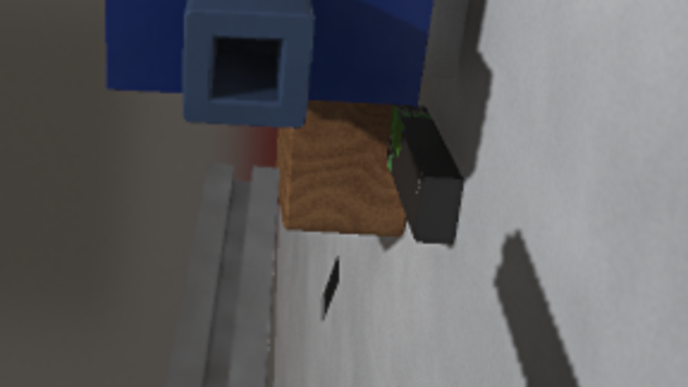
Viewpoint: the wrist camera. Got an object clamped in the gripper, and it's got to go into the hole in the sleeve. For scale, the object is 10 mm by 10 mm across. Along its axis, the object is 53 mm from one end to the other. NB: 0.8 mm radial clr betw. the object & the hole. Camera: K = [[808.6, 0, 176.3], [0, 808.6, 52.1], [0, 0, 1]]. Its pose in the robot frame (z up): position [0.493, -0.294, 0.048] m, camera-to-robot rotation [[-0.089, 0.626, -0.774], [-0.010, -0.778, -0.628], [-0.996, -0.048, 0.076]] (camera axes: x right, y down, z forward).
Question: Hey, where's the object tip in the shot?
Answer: [243, 193]

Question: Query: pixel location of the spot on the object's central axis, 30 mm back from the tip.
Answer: [221, 365]

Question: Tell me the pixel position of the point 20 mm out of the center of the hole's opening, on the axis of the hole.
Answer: [244, 130]

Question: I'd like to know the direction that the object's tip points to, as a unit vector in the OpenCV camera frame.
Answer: [0.15, -0.49, 0.86]

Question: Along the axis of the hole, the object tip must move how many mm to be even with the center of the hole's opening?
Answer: 26.2 mm

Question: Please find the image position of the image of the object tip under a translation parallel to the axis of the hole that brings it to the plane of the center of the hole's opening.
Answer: [245, 106]

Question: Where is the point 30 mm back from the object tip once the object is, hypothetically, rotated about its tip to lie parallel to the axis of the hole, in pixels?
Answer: [239, 349]

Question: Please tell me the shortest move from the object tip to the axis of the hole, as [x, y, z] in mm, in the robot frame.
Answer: [-1.7, 6.6, 0.2]

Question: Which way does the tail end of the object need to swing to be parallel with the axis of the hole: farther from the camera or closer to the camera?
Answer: closer

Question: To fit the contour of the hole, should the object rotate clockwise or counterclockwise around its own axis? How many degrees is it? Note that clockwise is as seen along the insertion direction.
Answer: clockwise, 1.1 deg

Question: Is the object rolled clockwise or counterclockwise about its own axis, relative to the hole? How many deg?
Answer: counterclockwise, 1.1 deg

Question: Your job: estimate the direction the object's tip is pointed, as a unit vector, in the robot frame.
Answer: [-0.99, -0.16, -0.06]

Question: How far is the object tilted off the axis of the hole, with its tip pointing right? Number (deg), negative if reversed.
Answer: 3.7

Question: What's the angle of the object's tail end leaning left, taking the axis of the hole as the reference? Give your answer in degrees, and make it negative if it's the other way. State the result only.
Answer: 3.7

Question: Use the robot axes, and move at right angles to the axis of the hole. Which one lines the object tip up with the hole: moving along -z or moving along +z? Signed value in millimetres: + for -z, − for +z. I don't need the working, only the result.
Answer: -0.2

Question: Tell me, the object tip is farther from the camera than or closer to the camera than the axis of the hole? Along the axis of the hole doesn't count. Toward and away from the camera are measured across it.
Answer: farther

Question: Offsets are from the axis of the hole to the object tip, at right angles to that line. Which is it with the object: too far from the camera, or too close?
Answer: Too far from the camera, 6.8 mm.
